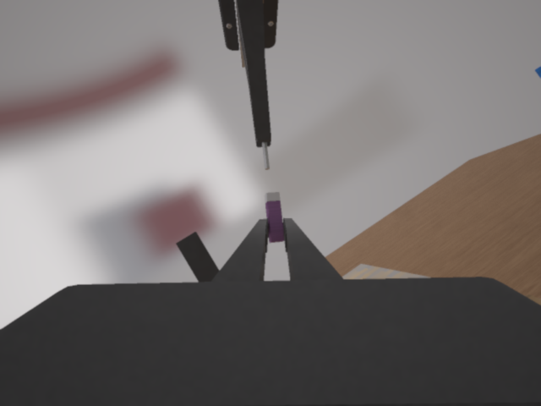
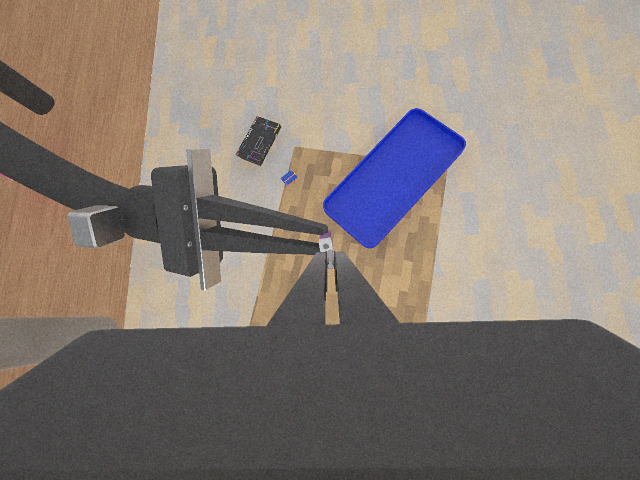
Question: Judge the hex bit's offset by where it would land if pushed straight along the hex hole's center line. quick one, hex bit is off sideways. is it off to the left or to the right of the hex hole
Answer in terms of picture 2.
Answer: to the right

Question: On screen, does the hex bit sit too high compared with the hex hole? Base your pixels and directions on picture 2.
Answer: Yes

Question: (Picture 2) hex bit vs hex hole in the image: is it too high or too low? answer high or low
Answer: high
